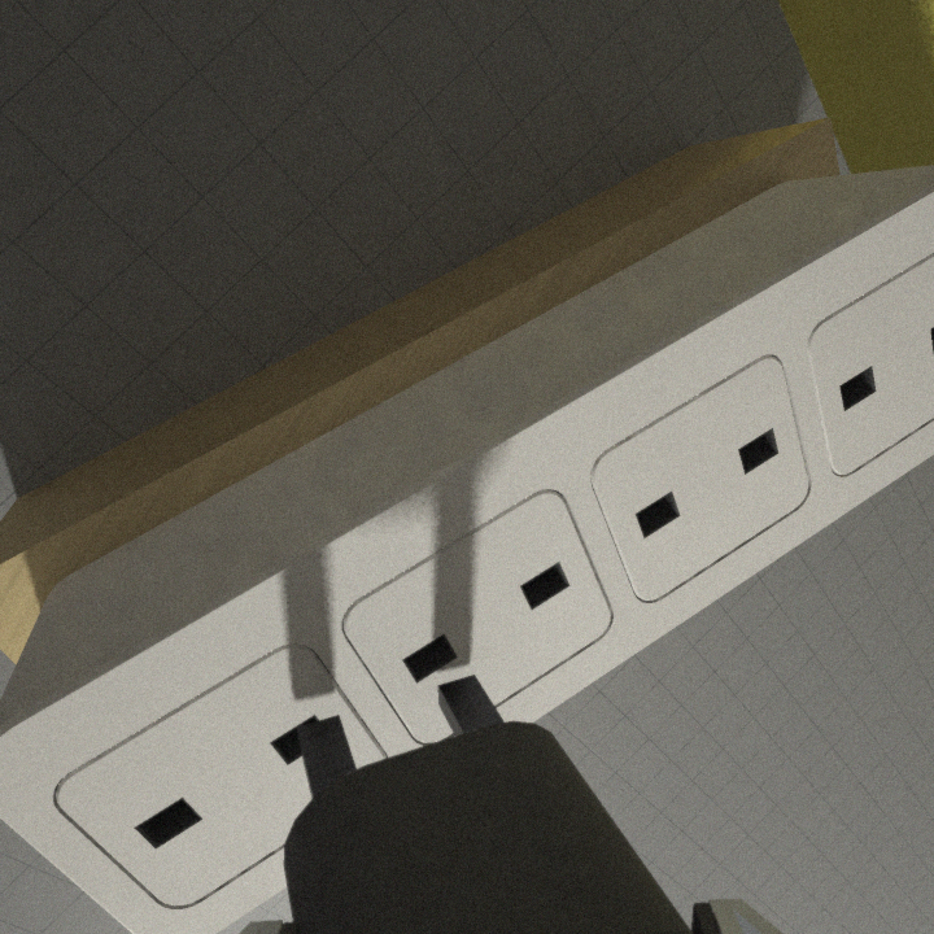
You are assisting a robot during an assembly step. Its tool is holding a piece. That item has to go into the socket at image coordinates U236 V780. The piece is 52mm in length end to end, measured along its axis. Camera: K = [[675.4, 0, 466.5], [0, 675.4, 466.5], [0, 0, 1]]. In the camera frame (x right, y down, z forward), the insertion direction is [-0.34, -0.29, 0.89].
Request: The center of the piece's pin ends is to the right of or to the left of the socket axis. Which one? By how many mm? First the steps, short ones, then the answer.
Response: Tip at x=389, y=707, socket at x=236, y=780
Gap along the axis ≈ 2.3 mm
Pushed straight in, it lands at x=386, y=698
Its miss has a component of 164.5 px right
Scale that way ≈ 6.79 px/mm
Offset = 164.5 / 6.79 = 24.2 mm
Final answer: right, 24.2 mm
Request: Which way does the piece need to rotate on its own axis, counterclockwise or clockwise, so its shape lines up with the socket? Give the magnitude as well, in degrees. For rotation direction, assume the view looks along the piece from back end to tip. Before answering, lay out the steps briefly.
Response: Across its tip, its midline runs from x=297, y=735 to x=473, y=682
Matched to the socket, that would run from x=308, y=759 to x=467, y=657
So it's rolled about 22° clockwise
Final answer: counterclockwise, 22°
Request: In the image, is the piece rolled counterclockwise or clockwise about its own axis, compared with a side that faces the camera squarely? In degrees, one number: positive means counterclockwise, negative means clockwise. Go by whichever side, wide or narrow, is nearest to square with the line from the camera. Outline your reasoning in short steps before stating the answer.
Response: Across its tip, its midline runs from x=297, y=735 to x=473, y=682
Square to the camera, that would run from x=303, y=751 to x=470, y=666
So it's rolled about 13° clockwise
Final answer: -13
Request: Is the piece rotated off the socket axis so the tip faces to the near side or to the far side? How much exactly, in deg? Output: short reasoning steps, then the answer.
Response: Tip at x=389, y=707
30 mm back along its center line: x=460, y=874
If it were straight, that would be at x=452, y=865
The difference has a component of 12.5 px to the far side
At about 6.32 px/mm, that's 12.5 / 6.32 = 2.0 mm
Its back end leans asin(2.0 / 30) = 4° that way, so its tip points to the near side
Final answer: near side, 4°
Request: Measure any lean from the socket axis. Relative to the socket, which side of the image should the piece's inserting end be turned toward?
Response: Right
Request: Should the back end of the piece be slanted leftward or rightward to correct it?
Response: It should be slanted leftward.
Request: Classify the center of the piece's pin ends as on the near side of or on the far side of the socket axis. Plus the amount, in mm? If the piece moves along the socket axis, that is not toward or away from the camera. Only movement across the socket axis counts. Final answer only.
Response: near side, 6.3 mm
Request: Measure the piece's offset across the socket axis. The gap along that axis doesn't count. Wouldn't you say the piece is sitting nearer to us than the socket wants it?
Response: Yes
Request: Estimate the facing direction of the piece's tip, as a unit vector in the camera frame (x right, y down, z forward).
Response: [-0.38, -0.35, 0.86]
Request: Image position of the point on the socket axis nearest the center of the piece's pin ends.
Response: x=236, y=792
